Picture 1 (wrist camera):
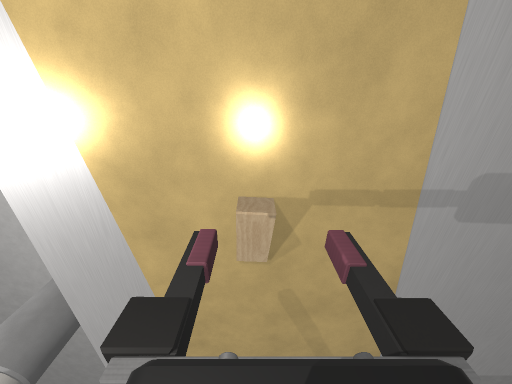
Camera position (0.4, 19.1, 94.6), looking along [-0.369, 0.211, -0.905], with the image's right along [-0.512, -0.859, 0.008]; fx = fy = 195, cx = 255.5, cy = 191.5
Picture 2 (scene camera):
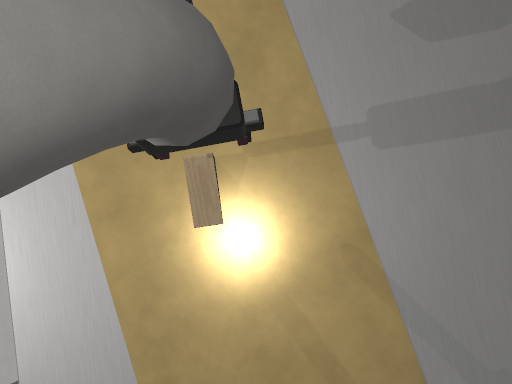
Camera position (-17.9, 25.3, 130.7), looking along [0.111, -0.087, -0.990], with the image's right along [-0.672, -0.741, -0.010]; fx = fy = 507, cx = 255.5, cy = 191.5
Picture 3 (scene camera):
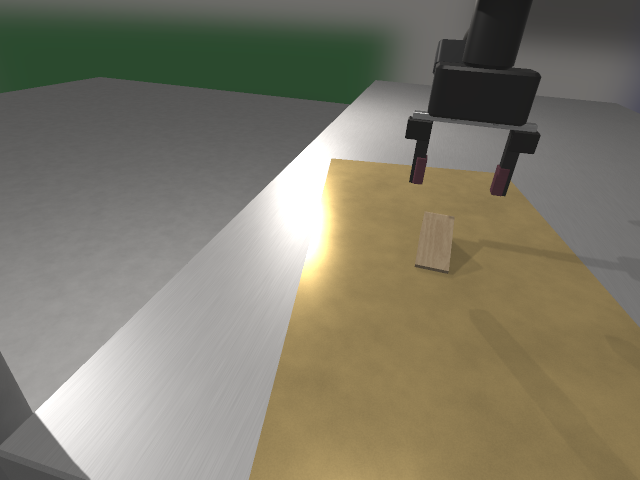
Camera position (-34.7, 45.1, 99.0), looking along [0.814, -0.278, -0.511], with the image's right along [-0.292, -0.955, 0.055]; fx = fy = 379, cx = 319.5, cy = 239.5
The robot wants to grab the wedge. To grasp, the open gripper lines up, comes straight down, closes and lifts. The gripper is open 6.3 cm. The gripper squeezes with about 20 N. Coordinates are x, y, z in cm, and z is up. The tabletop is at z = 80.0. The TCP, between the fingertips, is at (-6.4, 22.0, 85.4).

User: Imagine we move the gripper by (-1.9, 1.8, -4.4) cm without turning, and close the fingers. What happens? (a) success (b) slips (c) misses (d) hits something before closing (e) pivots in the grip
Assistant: a

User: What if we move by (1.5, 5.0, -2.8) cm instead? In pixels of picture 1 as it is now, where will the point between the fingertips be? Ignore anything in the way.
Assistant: (199, 228)

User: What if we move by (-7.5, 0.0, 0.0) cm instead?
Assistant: (322, 309)
